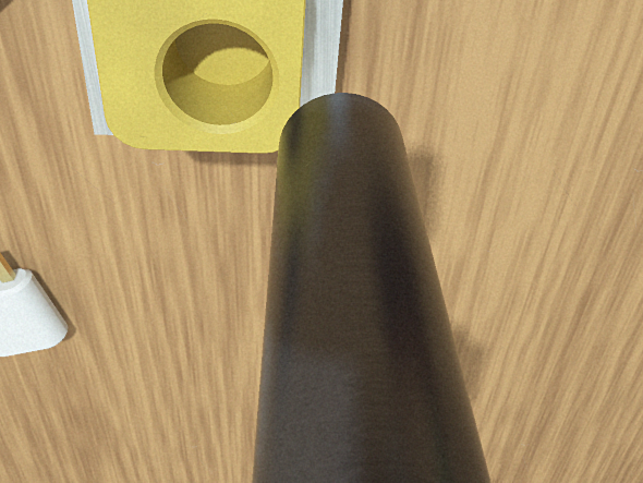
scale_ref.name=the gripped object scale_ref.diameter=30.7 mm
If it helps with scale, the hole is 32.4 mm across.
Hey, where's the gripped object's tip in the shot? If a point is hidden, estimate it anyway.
(340, 147)
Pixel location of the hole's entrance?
(217, 79)
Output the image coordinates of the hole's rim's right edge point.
(272, 81)
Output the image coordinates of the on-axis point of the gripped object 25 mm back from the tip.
(345, 202)
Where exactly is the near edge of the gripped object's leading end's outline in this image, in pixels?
(345, 96)
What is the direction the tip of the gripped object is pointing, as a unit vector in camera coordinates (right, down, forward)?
[0.00, -0.57, 0.82]
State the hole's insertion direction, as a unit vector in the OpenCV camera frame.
[-0.03, -0.62, 0.79]
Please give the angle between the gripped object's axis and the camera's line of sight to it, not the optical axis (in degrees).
28°
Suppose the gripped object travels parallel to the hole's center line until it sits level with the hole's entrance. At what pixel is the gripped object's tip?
(331, 80)
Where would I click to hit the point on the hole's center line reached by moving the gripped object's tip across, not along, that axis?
(205, 147)
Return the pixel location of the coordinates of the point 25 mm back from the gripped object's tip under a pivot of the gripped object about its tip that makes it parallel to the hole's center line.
(348, 207)
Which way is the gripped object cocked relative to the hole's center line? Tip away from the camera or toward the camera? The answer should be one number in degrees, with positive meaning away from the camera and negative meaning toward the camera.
3
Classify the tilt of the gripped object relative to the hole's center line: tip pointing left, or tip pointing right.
right
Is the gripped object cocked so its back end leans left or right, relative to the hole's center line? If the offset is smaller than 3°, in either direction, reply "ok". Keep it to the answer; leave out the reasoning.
ok
